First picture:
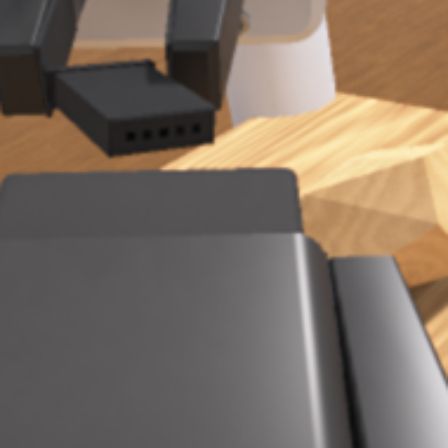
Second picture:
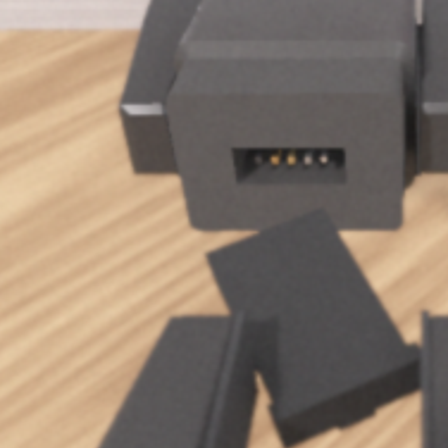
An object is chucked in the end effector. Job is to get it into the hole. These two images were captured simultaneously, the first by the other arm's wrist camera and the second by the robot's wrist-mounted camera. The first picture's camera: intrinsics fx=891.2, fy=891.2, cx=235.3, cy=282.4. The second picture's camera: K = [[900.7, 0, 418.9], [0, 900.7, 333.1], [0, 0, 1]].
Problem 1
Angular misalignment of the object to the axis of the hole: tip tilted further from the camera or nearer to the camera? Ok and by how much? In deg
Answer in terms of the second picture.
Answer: 3° nearer
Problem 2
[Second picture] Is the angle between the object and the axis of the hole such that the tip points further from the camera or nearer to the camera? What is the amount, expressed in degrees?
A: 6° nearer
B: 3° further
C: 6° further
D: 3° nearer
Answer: D
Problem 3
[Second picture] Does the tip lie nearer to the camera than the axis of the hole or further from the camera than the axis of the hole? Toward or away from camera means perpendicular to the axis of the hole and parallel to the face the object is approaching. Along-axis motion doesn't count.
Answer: Nearer
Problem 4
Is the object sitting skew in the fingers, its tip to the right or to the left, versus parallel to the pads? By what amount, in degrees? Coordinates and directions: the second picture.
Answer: 26° left
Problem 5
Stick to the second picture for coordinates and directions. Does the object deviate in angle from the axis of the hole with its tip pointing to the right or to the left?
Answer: Left
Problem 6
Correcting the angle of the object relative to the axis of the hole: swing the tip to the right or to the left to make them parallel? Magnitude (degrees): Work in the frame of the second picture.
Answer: 28° right
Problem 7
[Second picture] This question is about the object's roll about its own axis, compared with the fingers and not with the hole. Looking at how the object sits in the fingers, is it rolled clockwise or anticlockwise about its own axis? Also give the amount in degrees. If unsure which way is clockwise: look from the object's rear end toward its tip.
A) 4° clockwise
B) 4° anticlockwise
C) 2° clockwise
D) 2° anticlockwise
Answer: B
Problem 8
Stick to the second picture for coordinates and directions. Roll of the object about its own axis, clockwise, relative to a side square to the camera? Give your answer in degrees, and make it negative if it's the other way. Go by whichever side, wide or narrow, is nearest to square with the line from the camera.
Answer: 9
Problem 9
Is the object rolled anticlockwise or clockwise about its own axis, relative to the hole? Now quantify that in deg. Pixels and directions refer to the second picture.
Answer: 6° anticlockwise
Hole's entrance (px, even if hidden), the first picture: (156, 250)
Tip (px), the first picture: (164, 132)
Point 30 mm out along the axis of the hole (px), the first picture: (170, 98)
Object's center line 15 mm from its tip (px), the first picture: (118, 97)
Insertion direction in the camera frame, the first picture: [0.01, 0.65, -0.76]
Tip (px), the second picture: (267, 242)
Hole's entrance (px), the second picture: (290, 166)
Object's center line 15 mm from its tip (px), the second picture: (322, 344)
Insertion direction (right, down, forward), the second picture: [0.00, -0.64, 0.77]
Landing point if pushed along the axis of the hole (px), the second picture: (289, 153)
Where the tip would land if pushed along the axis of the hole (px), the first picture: (154, 236)
